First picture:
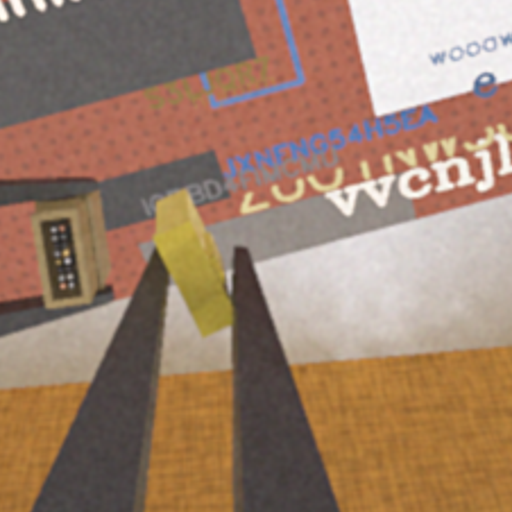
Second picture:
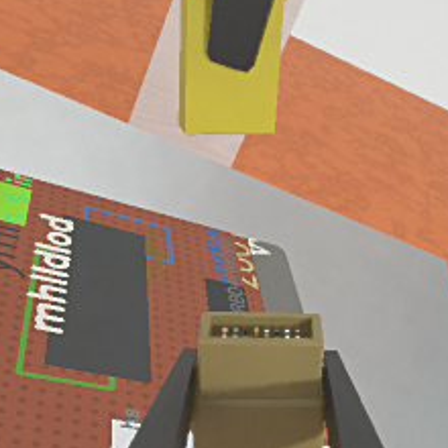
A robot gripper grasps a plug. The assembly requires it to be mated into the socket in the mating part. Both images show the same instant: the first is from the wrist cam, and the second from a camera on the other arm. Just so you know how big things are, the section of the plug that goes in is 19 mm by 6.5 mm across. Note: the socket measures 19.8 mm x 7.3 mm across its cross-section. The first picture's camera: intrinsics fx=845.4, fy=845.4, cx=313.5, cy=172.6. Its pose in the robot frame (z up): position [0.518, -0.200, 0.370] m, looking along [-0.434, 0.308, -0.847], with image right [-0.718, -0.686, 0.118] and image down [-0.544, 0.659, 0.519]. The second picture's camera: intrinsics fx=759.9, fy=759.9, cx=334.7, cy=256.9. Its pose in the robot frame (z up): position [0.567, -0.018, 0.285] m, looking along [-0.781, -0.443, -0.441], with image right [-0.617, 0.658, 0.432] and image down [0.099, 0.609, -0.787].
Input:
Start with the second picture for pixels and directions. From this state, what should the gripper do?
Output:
Swing the plug's rear end 2° left and 2° toward the camera, pivoting on its leading end. Twist it 17° clockwise, as seen from its rear end. Shift the plug 7 mm right and 32 mm toward the camera. Then slide it straight in.
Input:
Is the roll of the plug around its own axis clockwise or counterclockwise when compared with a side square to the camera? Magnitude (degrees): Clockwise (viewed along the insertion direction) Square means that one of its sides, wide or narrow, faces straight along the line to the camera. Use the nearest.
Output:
15° counterclockwise
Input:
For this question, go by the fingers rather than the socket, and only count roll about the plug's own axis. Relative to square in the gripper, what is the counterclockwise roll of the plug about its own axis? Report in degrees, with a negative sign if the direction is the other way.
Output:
27
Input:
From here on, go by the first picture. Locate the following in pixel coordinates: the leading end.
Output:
(190, 235)
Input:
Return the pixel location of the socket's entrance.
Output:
(61, 259)
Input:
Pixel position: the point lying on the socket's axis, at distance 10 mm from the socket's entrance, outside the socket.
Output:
(54, 271)
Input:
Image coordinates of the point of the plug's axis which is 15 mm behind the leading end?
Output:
(193, 256)
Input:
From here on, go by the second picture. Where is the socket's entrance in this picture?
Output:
(261, 326)
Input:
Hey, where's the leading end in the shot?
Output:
(226, 130)
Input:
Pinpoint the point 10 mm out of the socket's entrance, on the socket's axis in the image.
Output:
(262, 281)
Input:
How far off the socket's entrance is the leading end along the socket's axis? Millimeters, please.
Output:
28 mm
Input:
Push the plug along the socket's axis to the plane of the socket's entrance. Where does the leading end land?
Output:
(226, 247)
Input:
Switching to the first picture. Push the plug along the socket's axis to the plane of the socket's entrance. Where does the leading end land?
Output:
(192, 207)
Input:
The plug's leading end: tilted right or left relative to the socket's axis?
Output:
Left
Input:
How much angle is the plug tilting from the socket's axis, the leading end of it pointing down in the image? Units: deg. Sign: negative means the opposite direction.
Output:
-2
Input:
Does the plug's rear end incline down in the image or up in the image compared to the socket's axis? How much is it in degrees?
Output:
2° down
